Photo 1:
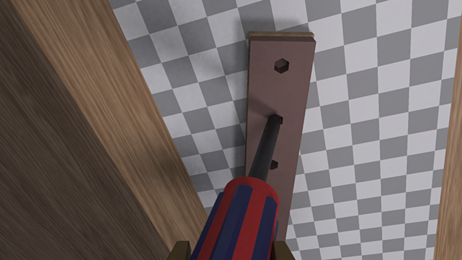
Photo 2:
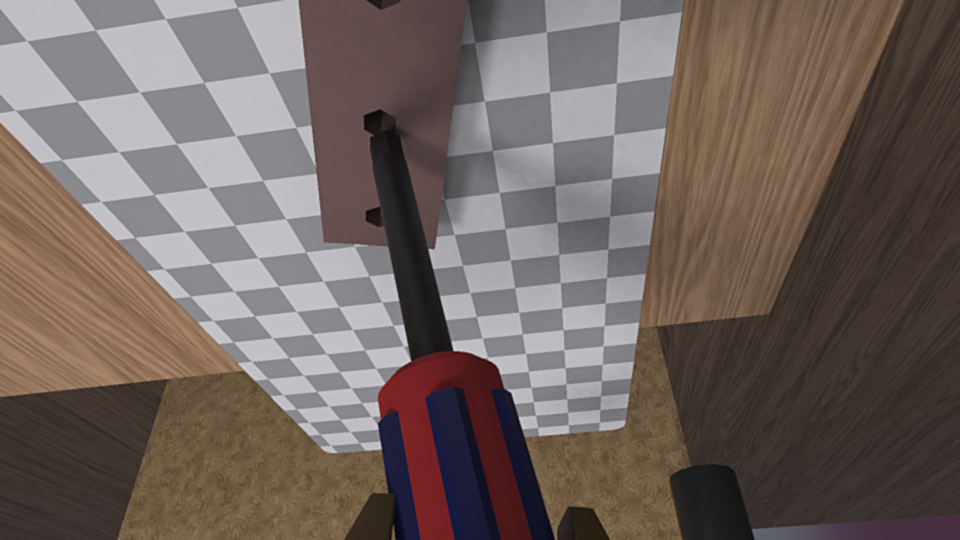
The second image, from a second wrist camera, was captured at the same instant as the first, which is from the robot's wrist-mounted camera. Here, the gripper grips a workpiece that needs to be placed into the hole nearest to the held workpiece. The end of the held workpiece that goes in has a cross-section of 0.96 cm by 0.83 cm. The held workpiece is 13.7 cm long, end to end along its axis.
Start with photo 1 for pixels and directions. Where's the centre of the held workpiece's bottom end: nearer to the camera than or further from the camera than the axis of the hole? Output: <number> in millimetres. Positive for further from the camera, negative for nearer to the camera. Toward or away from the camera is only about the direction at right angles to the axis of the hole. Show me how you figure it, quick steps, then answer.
Photo 1: tip at (274, 119), hole at (276, 120)
Photo 2: tip at (384, 141), hole at (379, 124)
Let g be the gap along the axis, d the offset away from photo 1's camera, and s the offset to the right in photo 1
s ≈ -0.9 mm
In photo 1 it looks -1.0 mm out along the axis: 0.5 g + 0.87 d = -1.0
In photo 2 it looks 4.7 mm out along the axis: 0.63 g - 0.74 d + 0.22 s = 4.7
Solving: g = 3.8 mm, d = -3.4 mm
Answer: -3.4
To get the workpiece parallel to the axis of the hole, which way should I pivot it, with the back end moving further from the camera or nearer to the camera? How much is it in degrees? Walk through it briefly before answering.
Tip at (274, 119)
50 mm back along its center line: (261, 162)
If it were straight, that would be at (281, 164)
The difference has a component of 3.3 px nearer to the camera
At about 1.46 px/mm, that's 3.3 / 1.46 = 2.3 mm
Its back end leans asin(2.3 / 50) = 3° that way, so its tip points further from the camera
Answer: further, 3°
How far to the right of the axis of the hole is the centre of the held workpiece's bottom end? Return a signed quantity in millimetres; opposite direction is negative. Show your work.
Tip at (274, 119), hole at (276, 120)
Gap along the axis ≈ 3.9 mm
Pushed straight in, it lands at (274, 116)
Its miss has a component of 1.2 px to the left
Scale that way ≈ 1.44 px/mm
Offset = 1.2 / 1.44 = 0.8 mm
Answer: -0.8
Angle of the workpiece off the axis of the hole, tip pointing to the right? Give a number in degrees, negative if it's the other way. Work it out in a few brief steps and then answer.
Tip at (274, 119)
50 mm back along its center line: (261, 162)
If it were straight, that would be at (281, 164)
The difference has a component of 19.2 px to the left
At about 1.86 px/mm, that's 19.2 / 1.86 = 10.3 mm
Its back end leans asin(10.3 / 50) = 12° that way, so its tip points to the right
Answer: 12
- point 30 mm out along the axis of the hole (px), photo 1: (280, 144)
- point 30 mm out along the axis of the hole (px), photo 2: (371, 199)
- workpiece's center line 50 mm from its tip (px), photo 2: (415, 281)
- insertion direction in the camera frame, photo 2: [-0.03, -0.80, 0.60]
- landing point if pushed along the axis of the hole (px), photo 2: (385, 132)
